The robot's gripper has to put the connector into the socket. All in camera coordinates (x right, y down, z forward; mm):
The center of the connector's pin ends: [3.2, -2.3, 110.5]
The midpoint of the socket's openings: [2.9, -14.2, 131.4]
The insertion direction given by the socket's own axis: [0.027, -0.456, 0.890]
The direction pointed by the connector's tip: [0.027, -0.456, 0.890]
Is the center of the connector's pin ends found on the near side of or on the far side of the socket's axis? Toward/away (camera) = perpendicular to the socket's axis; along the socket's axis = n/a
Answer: far side
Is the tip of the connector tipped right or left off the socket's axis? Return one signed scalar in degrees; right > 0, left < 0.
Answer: 0.0
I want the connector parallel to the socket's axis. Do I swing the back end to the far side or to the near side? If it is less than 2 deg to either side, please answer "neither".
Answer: neither
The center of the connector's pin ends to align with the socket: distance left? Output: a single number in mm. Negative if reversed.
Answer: 0.9
